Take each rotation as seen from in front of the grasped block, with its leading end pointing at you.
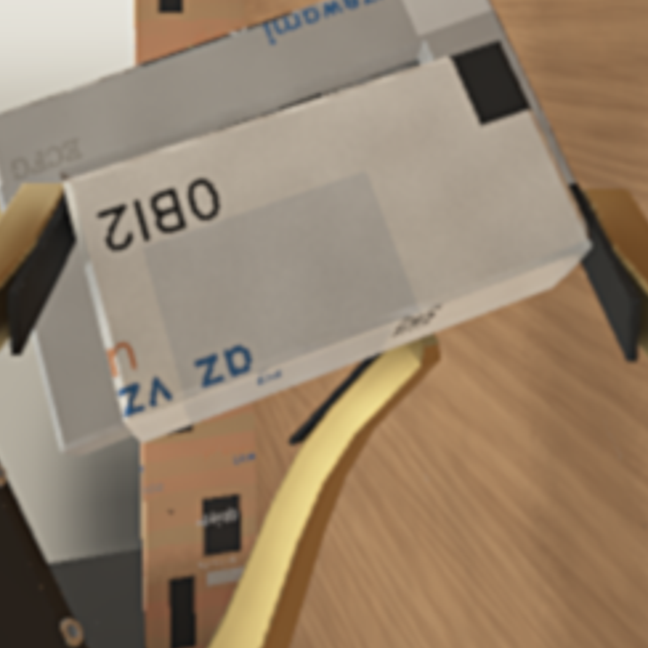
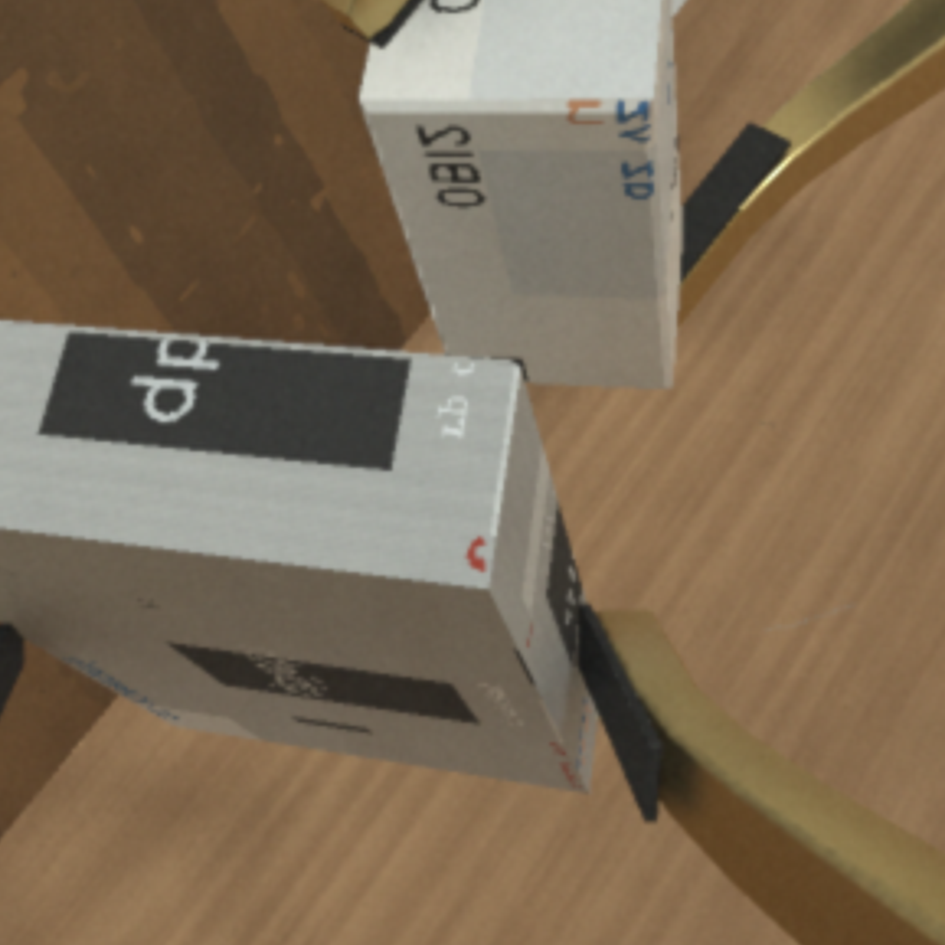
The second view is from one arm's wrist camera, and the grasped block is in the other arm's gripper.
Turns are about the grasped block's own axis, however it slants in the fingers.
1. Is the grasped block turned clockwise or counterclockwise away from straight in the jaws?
clockwise
